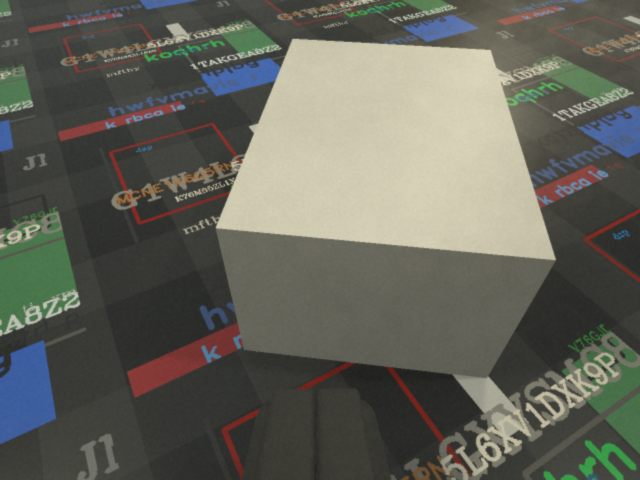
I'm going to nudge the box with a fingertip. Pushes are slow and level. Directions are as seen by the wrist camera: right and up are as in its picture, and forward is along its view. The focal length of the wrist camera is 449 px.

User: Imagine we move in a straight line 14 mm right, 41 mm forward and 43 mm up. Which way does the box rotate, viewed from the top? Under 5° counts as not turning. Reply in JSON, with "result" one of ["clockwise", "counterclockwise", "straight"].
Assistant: {"result": "straight"}

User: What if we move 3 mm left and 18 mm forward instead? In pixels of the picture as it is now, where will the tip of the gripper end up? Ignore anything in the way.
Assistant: (306, 410)

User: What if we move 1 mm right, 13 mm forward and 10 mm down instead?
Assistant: (322, 461)

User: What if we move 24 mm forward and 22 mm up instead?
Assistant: (316, 320)

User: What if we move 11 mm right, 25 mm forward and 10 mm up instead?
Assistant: (355, 362)

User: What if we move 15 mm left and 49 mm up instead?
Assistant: (247, 213)
